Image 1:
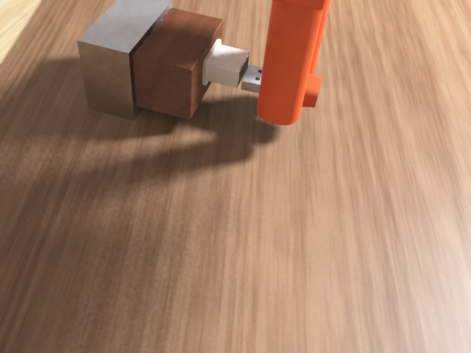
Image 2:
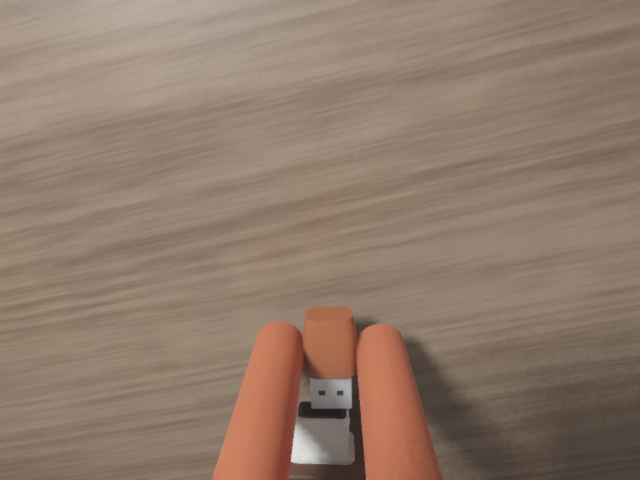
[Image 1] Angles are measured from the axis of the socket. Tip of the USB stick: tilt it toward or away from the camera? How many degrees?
Away, 2°
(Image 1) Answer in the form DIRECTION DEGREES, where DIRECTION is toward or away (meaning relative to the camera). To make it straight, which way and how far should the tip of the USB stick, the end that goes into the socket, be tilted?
away 2
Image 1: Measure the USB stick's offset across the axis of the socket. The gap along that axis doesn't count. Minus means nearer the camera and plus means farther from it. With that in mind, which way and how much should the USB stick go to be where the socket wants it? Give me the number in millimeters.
+1.5 mm
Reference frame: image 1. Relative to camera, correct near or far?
Far
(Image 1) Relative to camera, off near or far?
Near
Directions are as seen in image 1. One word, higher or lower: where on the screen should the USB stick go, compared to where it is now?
higher
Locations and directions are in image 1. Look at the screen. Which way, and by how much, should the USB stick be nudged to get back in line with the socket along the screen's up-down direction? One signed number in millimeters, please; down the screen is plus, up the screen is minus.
-2.6 mm
